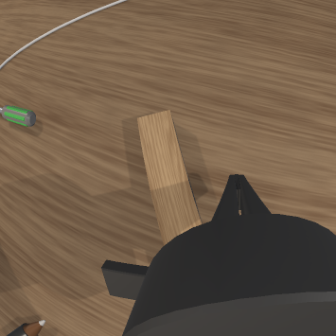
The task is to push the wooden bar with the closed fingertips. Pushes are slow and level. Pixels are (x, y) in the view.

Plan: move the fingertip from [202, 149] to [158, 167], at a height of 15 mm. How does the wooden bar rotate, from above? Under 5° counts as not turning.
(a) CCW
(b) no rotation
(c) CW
a
